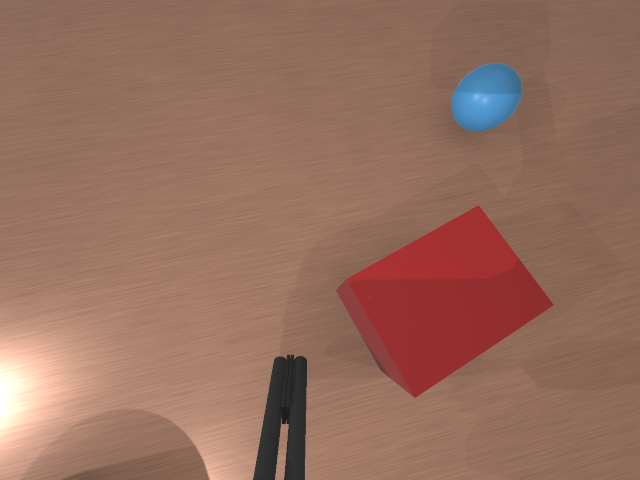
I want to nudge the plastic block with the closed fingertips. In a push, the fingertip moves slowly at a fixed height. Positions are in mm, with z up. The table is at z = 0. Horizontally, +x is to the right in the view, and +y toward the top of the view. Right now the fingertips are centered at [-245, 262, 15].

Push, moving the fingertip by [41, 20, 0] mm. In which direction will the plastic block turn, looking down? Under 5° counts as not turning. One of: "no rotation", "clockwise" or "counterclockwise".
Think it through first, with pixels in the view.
The push goes from [290, 362] to [377, 316].
In the view, it goes mostly right.
The center of mass is at [424, 296]. Projected to the push's height, it's at [417, 297].
The push's line passes through the center of mass.
Pushing right, through the center of mass, slides it with almost no turn.
Answer: no rotation

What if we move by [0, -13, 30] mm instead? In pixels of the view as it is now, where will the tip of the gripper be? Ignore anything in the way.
[282, 420]

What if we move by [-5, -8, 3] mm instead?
[277, 384]

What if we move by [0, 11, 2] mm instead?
[291, 336]
